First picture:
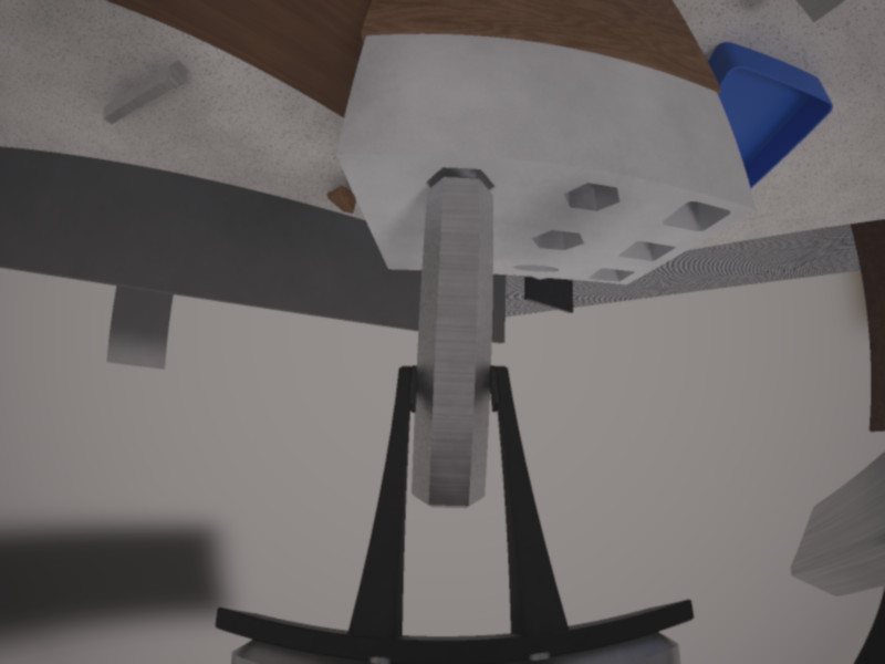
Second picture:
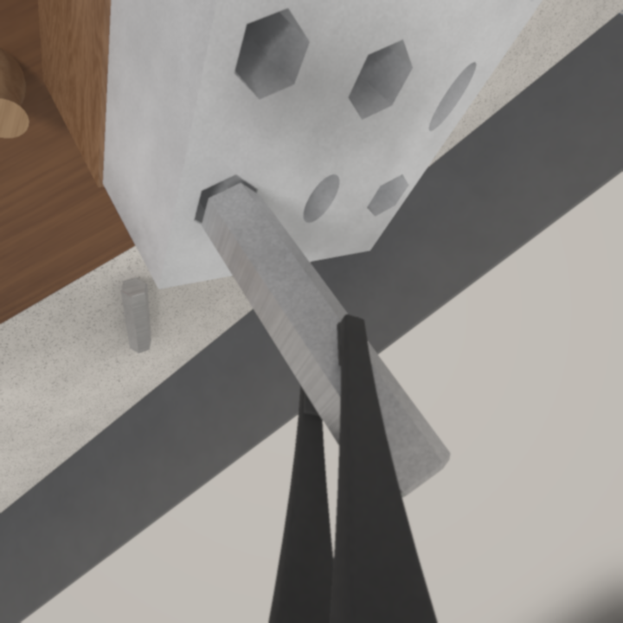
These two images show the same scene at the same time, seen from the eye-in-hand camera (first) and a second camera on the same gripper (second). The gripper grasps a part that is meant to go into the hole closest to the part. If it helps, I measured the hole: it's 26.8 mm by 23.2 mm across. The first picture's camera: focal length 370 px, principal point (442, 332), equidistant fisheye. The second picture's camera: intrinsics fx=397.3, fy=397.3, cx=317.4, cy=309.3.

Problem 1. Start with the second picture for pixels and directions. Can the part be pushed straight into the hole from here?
Yes. It's lined up and straight, so slide it straight in.
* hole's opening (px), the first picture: (460, 184)
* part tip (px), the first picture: (460, 190)
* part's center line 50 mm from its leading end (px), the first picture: (455, 317)
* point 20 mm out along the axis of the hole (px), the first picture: (458, 231)
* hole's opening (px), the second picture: (226, 204)
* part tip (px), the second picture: (230, 208)
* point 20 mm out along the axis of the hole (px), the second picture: (251, 241)
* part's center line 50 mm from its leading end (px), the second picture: (297, 307)
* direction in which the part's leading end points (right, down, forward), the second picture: [-0.53, -0.76, 0.37]
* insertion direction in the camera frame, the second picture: [-0.54, -0.76, 0.37]
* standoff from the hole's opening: 2.3 mm
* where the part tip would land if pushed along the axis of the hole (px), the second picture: (227, 204)
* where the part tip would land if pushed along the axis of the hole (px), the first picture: (460, 185)

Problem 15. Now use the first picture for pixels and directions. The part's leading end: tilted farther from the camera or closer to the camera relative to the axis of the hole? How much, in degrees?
0°

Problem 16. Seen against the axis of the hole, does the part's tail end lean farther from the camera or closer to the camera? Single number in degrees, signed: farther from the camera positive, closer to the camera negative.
0
